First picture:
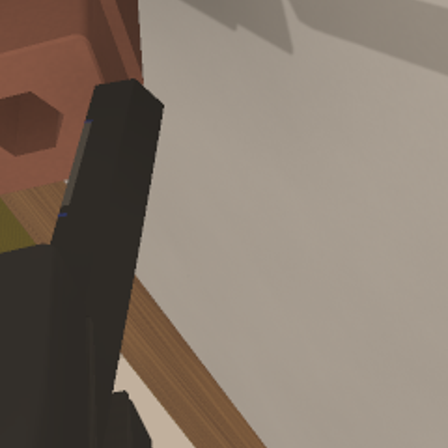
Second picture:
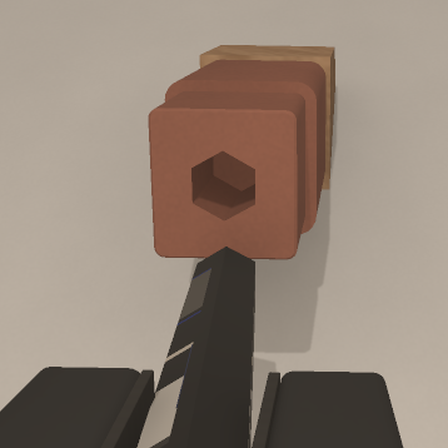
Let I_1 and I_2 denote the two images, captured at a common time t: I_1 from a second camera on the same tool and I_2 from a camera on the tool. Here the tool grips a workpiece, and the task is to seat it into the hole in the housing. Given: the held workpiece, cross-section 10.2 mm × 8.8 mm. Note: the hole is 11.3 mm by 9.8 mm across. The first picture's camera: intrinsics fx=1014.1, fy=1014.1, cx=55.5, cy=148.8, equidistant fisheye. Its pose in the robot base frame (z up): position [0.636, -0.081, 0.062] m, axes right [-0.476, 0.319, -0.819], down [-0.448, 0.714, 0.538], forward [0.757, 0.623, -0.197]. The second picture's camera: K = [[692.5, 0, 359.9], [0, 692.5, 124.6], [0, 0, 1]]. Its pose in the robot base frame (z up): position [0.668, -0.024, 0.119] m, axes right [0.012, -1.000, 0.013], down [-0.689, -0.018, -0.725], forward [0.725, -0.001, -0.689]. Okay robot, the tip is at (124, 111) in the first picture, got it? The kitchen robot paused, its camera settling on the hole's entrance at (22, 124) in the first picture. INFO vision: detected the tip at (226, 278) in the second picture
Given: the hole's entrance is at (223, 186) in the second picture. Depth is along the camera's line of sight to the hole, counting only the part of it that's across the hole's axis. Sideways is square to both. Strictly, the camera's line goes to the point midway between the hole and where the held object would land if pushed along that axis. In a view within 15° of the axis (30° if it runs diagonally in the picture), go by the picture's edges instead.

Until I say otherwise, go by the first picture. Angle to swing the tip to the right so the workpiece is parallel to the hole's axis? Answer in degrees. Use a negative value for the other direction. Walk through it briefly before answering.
Tip at (124, 111)
30 mm back along its center line: (86, 275)
If it were straight, that would be at (131, 298)
The difference has a component of 45.9 px to the left
At about 9.86 px/mm, that's 45.9 / 9.86 = 4.7 mm
Its back end leans asin(4.7 / 30) = 9° that way, so its tip points to the right
Final answer: -9
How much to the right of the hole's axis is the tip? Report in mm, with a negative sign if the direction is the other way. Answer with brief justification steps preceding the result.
Tip at (124, 111), hole at (22, 124)
Gap along the axis ≈ 3.2 mm
Pushed straight in, it lands at (123, 95)
Its miss has a component of 100.7 px to the right
Scale that way ≈ 7.84 px/mm
Offset = 100.7 / 7.84 = 12.8 mm
Final answer: 12.8
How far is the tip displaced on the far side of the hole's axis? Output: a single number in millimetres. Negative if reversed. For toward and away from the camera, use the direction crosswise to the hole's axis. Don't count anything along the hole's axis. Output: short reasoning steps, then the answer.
The first picture: tip at (124, 111), hole at (22, 124)
The second picture: tip at (226, 278), hole at (223, 186)
Let g be the gap along the axis, d the offset away from the first picture's camera, and s the offset to the right in the first picture
s ≈ 12.9 mm
In the first picture it looks -2.6 mm out along the axis: 0.65 g + 0.76 d - 0.06 s = -2.6
In the second picture it looks 8.3 mm across the axis (right is positive): -0.97 d + 0.25 s = 8.3
Solving: g = 3.3 mm, d = -5.2 mm
Final answer: -5.2
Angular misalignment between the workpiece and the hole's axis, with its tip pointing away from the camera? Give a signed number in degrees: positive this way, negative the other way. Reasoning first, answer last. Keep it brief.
If it were straight, the workpiece would be seen about 39° from end-on
It's seen about 34° from end-on
Its back end leans 39 - 34 = 5° nearer to the camera, so its tip points further from the camera
Final answer: 5
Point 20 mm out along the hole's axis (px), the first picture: (14, 237)
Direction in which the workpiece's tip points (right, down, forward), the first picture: [0.18, -0.58, 0.80]
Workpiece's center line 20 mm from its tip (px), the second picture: (218, 327)
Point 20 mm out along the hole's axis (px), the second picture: (192, 232)
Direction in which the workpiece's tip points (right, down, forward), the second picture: [-0.14, -0.09, 0.99]
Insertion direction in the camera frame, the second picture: [0.00, -0.21, 0.98]
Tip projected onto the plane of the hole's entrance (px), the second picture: (230, 270)
